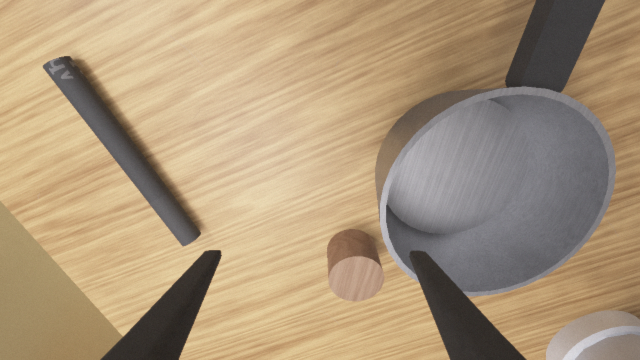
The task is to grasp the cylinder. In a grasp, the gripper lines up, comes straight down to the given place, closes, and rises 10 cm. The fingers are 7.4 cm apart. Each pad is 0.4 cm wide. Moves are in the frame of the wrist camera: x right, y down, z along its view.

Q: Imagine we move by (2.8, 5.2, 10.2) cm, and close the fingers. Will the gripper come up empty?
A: Yes

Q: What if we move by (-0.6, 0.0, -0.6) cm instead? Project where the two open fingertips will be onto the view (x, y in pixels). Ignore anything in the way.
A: (199, 257) and (398, 258)

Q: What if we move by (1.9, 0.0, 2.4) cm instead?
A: (277, 241) and (434, 241)
